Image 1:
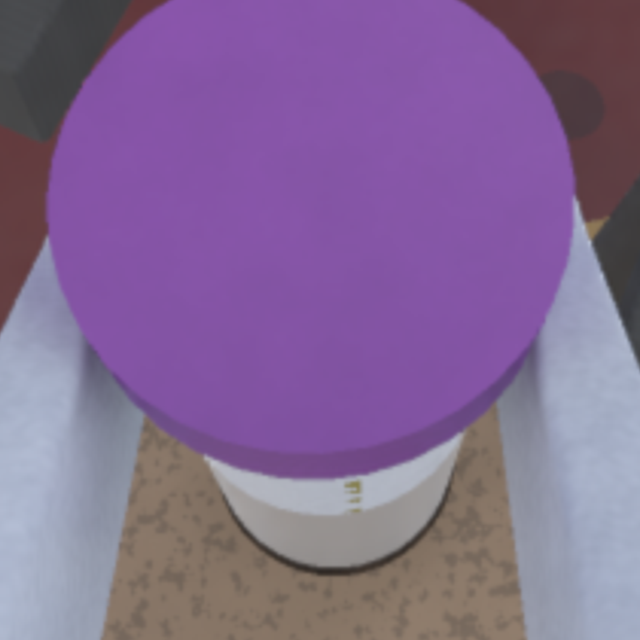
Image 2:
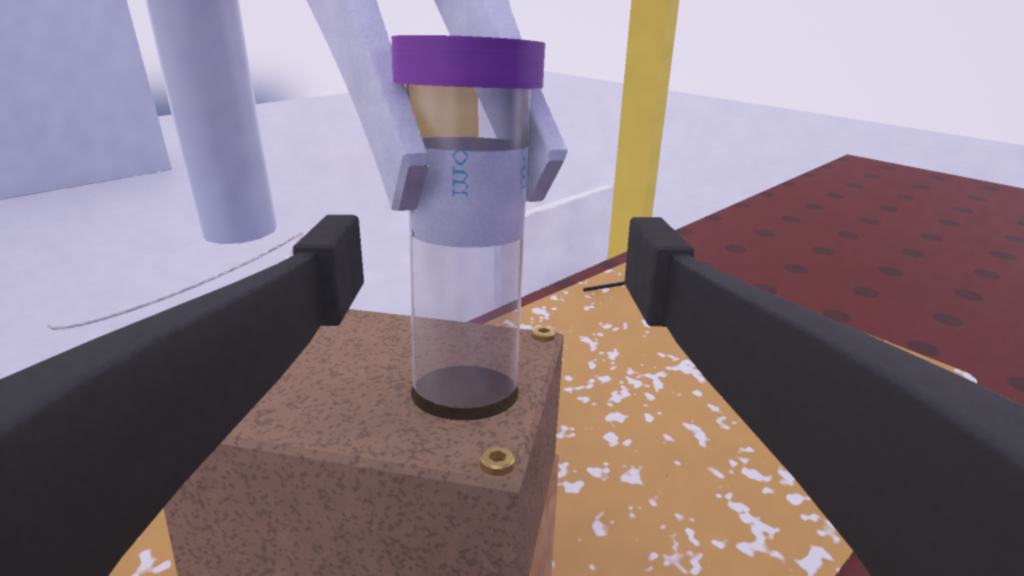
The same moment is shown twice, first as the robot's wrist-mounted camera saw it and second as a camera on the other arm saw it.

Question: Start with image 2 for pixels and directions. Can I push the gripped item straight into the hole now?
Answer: Yes. It's lined up and straight, so push it straight in.
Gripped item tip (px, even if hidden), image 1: (335, 448)
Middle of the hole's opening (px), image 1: (335, 452)
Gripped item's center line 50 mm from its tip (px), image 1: (323, 320)
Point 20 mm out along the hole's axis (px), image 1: (332, 413)
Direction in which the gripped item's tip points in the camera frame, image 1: [0.00, 0.36, 0.93]
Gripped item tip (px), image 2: (465, 383)
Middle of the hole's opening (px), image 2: (465, 390)
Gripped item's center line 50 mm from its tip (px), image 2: (467, 176)
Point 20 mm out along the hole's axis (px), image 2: (465, 315)
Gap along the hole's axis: 2.1 mm
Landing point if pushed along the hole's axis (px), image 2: (465, 390)
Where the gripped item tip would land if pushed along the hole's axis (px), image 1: (335, 452)
